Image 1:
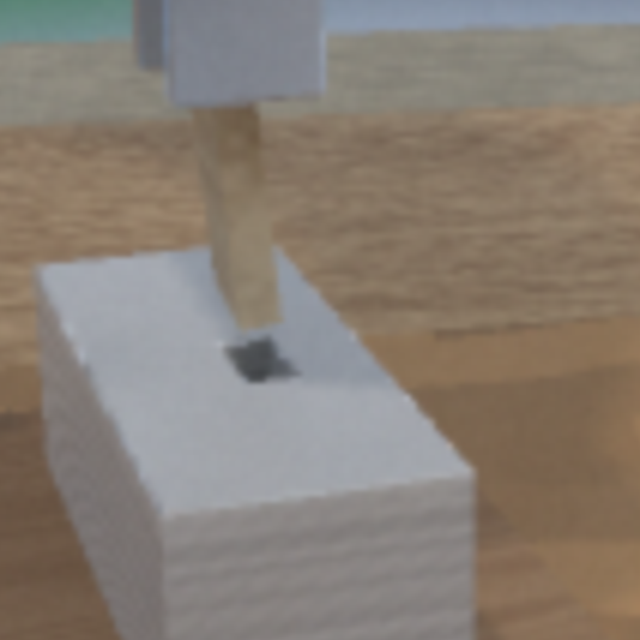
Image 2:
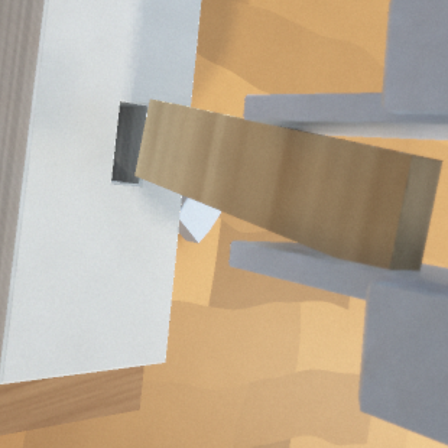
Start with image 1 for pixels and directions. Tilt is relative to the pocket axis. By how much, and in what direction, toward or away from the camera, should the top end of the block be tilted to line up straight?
9° away from the camera
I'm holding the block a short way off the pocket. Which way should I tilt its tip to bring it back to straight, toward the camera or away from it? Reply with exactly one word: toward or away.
toward
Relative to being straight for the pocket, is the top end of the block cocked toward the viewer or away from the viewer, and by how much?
Toward the viewer, 9°
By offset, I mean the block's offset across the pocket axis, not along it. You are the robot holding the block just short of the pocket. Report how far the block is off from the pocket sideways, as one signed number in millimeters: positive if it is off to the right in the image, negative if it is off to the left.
-1.0 mm
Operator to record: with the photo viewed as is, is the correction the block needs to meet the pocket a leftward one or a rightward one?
Rightward
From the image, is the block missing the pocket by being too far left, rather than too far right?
Yes
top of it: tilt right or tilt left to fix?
right
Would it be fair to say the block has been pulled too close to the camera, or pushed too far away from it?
pushed
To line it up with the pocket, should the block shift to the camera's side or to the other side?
the camera's side
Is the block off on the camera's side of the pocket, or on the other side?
the other side
